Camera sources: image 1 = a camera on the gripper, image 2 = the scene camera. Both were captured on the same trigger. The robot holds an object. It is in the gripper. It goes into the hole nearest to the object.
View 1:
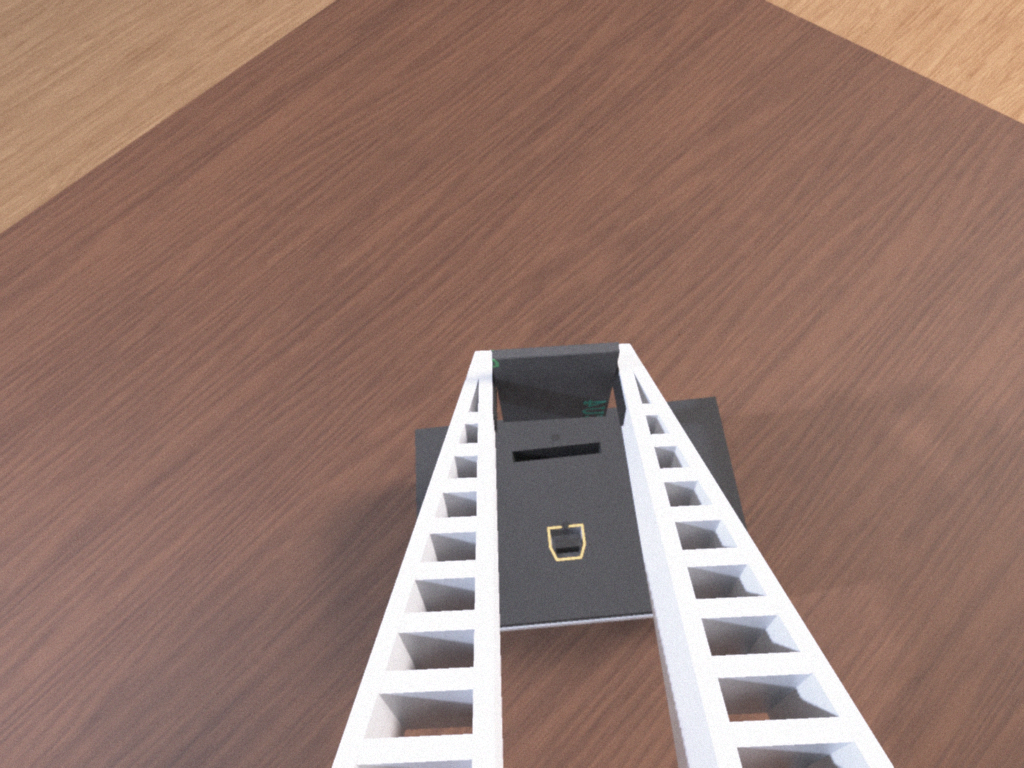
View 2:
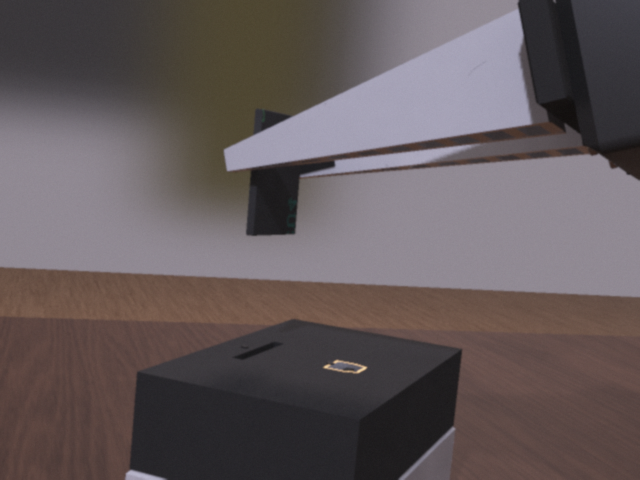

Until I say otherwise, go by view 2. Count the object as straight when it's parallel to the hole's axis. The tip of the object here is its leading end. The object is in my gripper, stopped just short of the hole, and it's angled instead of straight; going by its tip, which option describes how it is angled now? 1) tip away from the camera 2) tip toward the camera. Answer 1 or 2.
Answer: 2
